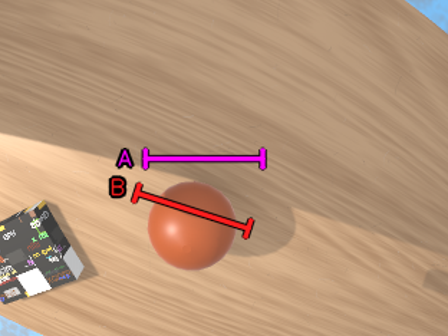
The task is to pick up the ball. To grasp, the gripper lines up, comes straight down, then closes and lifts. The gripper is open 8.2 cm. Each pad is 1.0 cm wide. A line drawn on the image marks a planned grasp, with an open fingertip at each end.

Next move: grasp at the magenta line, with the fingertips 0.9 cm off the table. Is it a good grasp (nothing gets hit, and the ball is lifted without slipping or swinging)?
No
